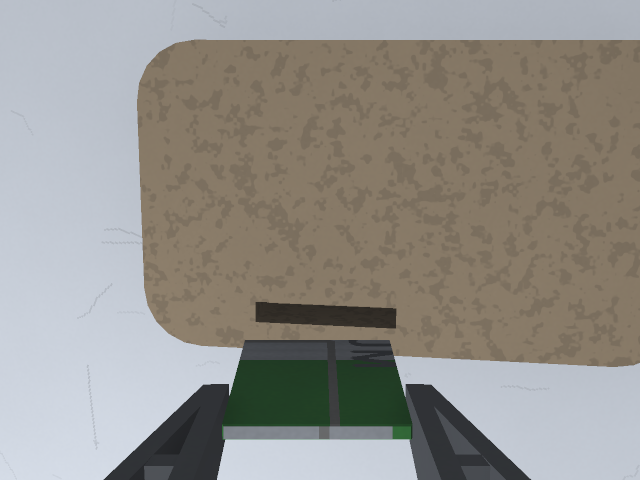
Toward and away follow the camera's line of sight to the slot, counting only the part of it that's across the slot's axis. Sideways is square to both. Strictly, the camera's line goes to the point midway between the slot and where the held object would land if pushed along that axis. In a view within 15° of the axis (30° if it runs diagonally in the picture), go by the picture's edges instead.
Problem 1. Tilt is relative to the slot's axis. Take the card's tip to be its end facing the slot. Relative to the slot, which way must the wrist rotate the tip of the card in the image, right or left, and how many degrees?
Right, 7.0 degrees

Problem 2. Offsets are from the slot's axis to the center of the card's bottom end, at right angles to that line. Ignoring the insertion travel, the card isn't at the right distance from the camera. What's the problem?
It's too far from the camera.

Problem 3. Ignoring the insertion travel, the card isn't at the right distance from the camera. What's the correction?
Bring it closer to the camera.

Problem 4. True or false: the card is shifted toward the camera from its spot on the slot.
False

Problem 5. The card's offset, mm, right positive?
0.7 mm

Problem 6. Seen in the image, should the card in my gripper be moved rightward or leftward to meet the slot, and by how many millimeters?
Leftward, 0.7 mm
